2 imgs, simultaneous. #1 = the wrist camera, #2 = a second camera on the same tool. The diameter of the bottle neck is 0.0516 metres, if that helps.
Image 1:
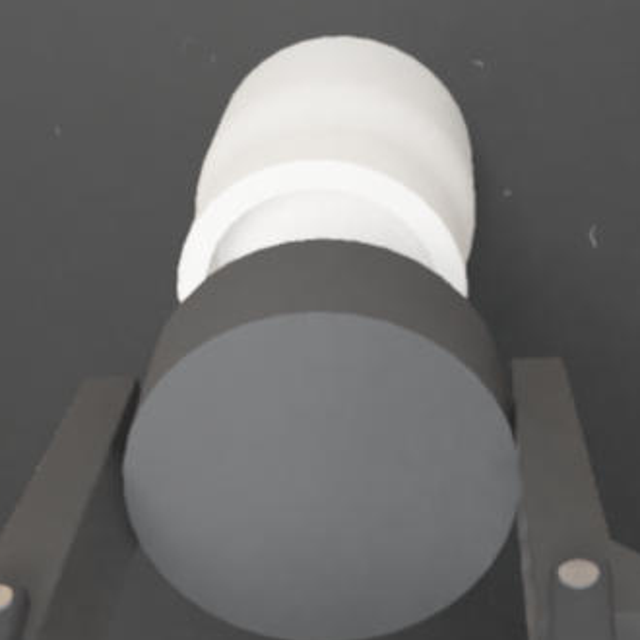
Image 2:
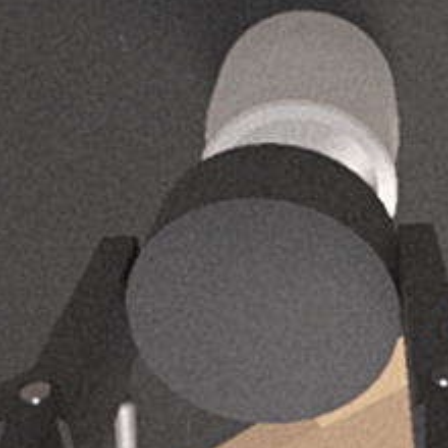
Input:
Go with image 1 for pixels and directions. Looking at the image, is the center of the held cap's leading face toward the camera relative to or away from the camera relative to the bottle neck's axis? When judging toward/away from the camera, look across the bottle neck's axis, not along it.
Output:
Away
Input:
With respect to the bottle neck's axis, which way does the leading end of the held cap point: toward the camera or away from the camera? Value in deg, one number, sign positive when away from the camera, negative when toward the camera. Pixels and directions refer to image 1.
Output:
1
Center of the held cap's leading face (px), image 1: [328, 400]
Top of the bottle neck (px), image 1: [322, 299]
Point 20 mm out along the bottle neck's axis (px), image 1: [314, 352]
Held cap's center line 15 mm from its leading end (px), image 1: [325, 450]
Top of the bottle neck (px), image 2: [297, 195]
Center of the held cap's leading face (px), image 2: [276, 254]
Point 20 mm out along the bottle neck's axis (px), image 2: [293, 232]
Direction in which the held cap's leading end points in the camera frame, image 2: [0.02, -0.51, 0.86]
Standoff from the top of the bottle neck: 32.8 mm
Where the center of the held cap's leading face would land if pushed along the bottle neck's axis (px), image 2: [284, 189]
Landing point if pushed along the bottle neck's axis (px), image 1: [341, 307]
